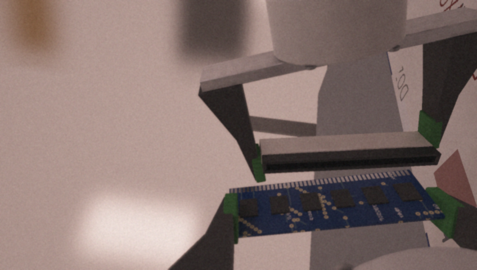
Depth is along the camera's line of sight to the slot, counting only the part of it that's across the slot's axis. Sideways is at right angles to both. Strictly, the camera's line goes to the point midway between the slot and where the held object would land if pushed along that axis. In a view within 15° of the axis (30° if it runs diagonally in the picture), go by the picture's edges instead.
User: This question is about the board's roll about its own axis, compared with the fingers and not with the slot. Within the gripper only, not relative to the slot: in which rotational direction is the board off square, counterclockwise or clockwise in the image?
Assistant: Counterclockwise
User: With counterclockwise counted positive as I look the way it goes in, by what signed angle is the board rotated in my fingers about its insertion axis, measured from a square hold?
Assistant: 6°
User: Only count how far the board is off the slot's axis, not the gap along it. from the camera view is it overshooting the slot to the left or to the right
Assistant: to the left
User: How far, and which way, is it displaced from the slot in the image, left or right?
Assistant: 19 mm left
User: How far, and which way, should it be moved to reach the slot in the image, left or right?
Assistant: 19 mm right
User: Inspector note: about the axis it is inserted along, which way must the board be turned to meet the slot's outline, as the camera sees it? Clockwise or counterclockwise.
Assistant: clockwise
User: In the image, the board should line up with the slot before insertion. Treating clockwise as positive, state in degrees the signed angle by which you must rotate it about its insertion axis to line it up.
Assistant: +6°
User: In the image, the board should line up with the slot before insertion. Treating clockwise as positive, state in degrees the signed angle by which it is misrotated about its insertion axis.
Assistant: -6°
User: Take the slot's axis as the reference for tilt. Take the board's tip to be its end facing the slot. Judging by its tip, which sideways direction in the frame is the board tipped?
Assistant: Right
